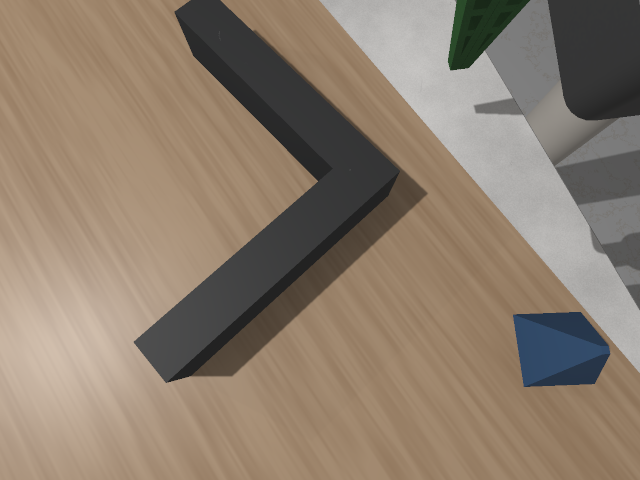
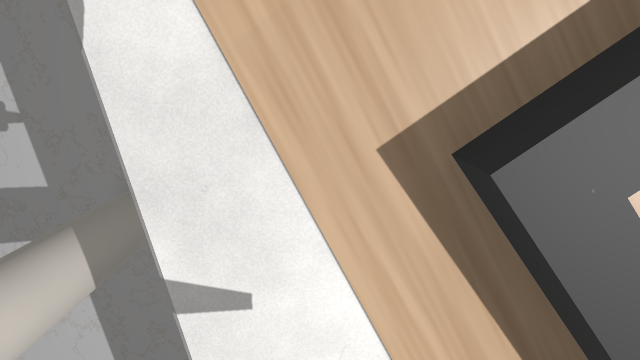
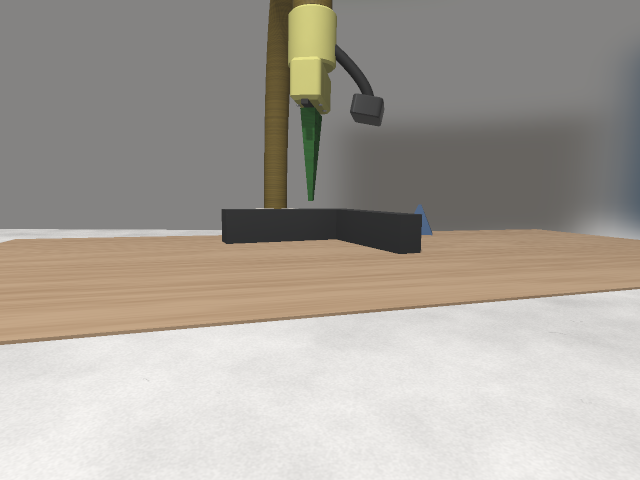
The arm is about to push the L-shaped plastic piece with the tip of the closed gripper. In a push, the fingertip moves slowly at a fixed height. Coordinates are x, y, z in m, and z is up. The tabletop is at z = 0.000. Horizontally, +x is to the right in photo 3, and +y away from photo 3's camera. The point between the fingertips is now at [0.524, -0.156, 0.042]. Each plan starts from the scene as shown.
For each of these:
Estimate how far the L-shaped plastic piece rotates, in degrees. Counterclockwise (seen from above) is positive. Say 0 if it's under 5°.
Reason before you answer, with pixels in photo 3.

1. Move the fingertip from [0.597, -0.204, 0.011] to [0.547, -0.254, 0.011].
Center of mass: [326, 226]
Path: [370, 228] to [329, 231]
The line of the push goes through the center of mass.
That leaves almost no lever to turn it.
Answer: 0

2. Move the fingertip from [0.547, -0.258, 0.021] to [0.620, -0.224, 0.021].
Center of mass: [326, 226]
Path: [330, 222] to [392, 221]
Looking along the push, its line passes 0.001 m right of the center of mass.
That leaves almost no lever to turn it.
Answer: 0

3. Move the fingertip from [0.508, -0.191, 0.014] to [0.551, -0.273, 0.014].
Center of mass: [326, 226]
Path: [297, 224] to [334, 230]
Looking along the push, its line passes 0.001 m left of the center of mass.
That leaves almost no lever to turn it.
Answer: 0

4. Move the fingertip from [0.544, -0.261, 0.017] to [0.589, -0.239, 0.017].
Center of mass: [326, 226]
Path: [327, 226] to [367, 225]
Looking along the push, its line passes 0.002 m right of the center of mass.
That leaves almost no lever to turn it.
Answer: 0

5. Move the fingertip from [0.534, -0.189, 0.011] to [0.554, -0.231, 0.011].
Center of mass: [326, 226]
Path: [318, 226] to [336, 229]
Looking along the push, its line passes 0.023 m left of the center of mass.
Pushing on the left turns it clockwise.
Answer: -15

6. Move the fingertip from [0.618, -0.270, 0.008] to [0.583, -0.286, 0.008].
Center of mass: [326, 226]
Path: [399, 236] to [367, 238]
Looking along the push, its line passes 0.042 m left of the center of mass.
Pushing on the left turns it clockwise.
Answer: -13
